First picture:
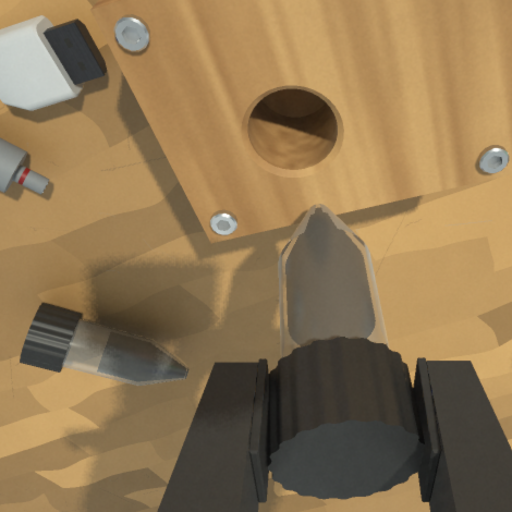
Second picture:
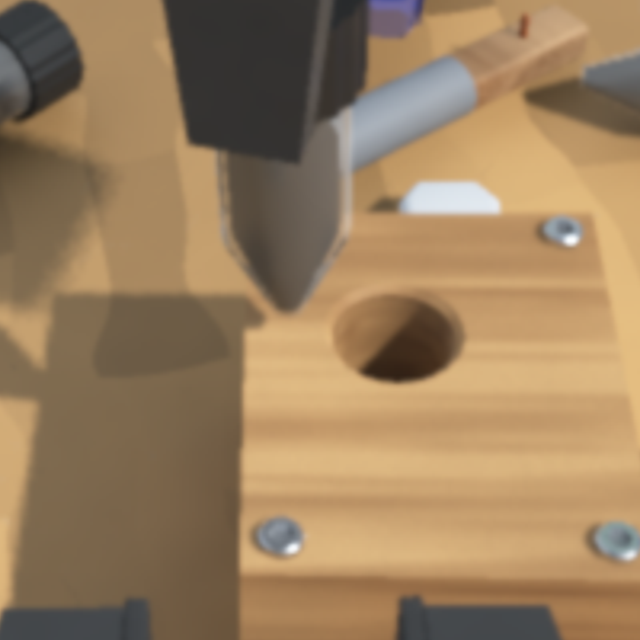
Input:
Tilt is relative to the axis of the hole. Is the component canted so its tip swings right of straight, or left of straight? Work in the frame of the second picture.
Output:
Right

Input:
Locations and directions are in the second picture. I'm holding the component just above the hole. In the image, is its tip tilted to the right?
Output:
Yes

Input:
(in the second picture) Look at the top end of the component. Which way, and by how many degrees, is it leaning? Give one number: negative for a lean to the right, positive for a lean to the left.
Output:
+2°

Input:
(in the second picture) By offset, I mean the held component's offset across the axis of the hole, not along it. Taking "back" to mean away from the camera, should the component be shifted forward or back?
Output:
back

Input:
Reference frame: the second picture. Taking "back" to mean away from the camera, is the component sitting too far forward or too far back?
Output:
too far forward

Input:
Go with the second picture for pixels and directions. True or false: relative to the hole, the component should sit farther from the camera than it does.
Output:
True

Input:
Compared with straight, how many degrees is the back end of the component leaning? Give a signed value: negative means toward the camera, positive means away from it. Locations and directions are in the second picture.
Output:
-3°

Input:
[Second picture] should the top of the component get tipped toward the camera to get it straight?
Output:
no

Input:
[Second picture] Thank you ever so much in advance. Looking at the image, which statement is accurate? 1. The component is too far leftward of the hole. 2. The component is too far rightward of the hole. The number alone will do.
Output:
1

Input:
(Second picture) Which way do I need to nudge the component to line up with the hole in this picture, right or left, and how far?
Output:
Right, 15.9 mm

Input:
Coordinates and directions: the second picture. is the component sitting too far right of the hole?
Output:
no
